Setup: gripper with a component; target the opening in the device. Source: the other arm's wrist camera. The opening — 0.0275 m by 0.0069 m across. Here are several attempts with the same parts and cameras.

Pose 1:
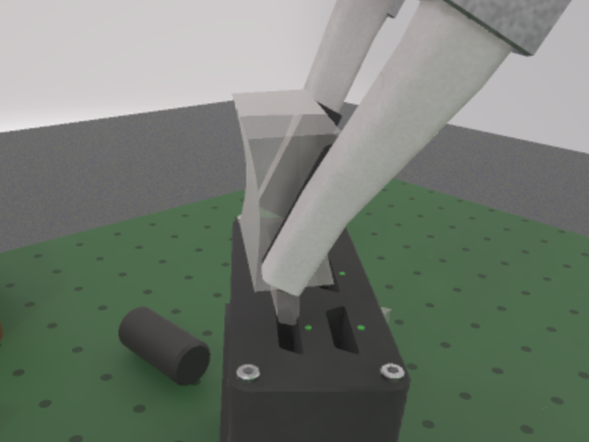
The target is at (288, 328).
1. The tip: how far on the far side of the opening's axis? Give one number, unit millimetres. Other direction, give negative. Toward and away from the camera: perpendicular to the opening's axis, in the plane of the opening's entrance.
1.1
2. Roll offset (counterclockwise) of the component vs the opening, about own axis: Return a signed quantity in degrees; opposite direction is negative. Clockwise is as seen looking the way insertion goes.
5
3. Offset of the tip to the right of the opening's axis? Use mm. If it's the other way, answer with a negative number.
-2.0

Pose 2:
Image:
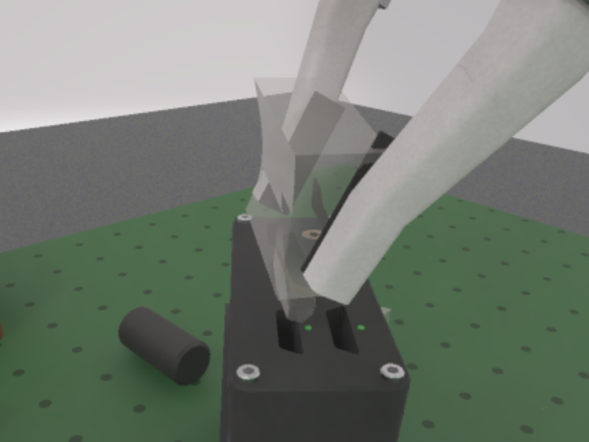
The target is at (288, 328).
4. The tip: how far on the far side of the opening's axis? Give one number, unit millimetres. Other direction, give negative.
0.0
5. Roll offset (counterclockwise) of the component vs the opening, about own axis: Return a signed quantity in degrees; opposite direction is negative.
11
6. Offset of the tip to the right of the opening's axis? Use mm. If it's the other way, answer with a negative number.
-0.3

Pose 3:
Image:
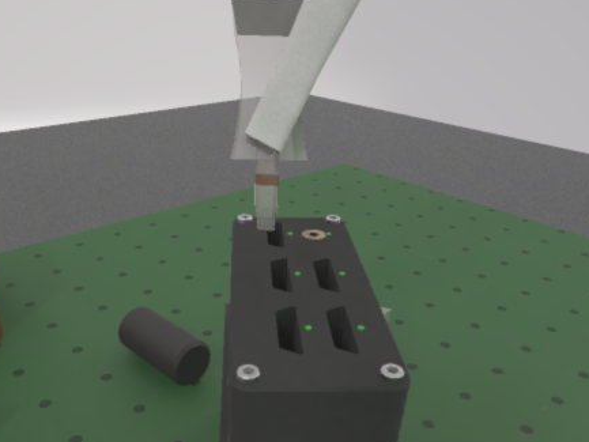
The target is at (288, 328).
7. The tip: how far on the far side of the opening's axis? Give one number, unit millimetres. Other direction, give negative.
17.6
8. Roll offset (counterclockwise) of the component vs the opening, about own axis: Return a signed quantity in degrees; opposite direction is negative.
-1
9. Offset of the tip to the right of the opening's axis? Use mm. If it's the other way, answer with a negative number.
-8.3

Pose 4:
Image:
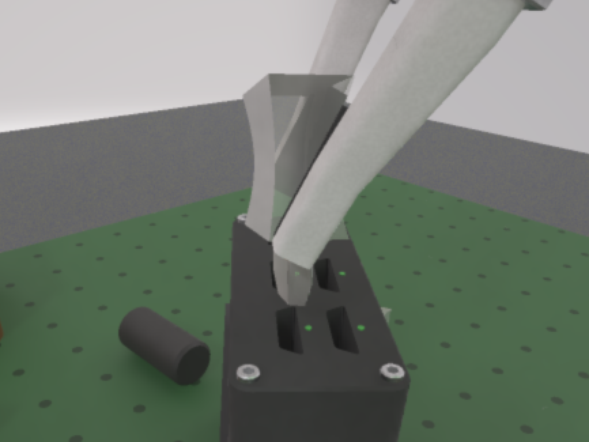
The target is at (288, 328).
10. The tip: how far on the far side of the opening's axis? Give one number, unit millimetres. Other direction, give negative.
-1.9
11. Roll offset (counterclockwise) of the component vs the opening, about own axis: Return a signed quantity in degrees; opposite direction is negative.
8
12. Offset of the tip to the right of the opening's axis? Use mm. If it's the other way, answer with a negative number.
0.1

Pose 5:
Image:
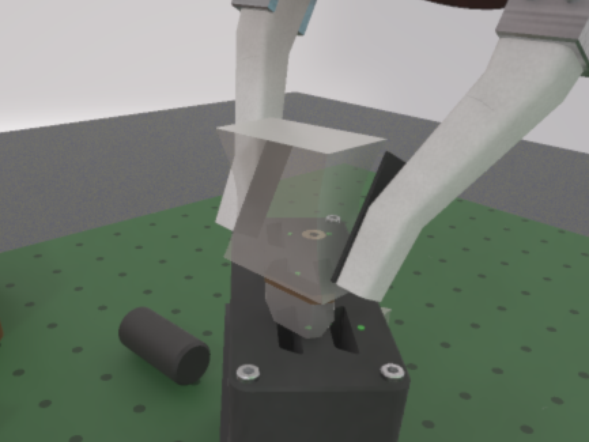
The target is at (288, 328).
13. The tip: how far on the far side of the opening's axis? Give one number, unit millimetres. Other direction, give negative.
0.3
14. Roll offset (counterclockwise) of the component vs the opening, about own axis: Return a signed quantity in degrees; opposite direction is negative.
39
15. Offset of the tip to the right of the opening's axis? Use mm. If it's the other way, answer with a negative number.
1.9

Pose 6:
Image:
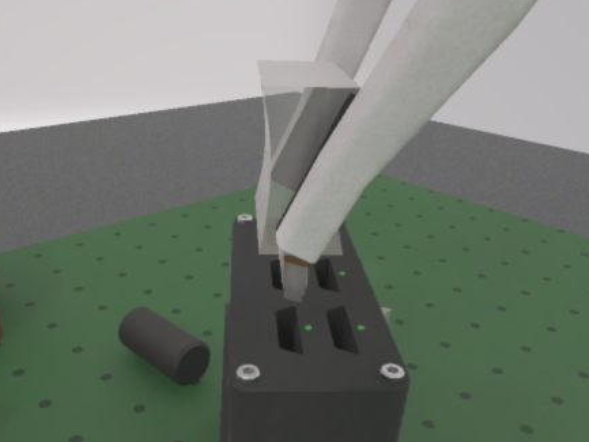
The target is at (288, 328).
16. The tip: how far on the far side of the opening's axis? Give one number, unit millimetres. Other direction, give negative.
0.0
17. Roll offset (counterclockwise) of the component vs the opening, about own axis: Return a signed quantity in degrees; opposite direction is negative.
0
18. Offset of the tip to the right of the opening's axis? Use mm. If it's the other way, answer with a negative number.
0.0

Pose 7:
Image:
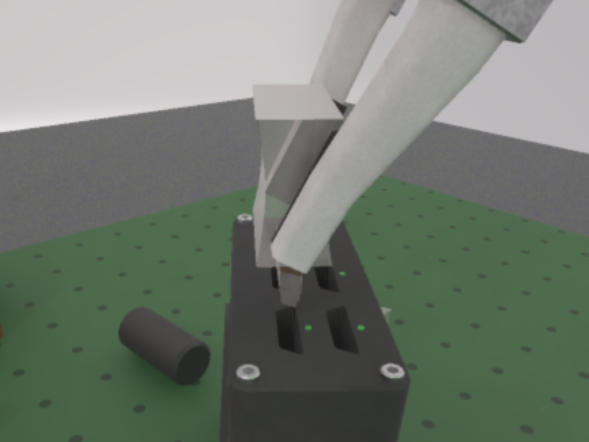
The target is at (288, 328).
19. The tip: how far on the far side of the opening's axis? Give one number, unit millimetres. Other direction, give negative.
10.8
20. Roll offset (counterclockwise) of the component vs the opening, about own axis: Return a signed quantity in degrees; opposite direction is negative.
0
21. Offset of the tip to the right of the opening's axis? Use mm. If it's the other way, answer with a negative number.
-1.0
